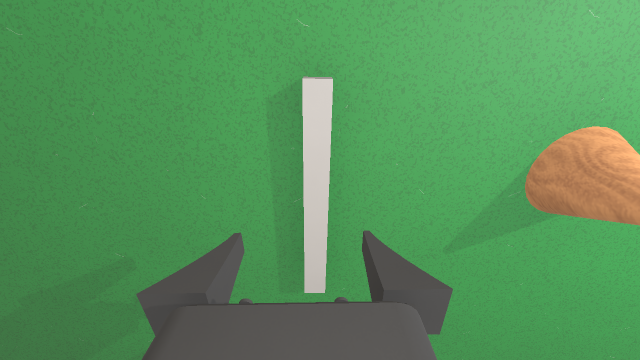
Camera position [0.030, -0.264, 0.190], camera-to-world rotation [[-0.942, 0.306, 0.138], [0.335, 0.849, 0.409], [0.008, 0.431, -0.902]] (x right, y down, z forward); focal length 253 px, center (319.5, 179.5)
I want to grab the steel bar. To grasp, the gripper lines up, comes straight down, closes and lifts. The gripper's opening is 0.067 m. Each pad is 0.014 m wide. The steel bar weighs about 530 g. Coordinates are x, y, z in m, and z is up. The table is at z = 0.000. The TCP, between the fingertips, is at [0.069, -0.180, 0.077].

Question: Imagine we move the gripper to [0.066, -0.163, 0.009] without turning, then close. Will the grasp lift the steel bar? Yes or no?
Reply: Yes
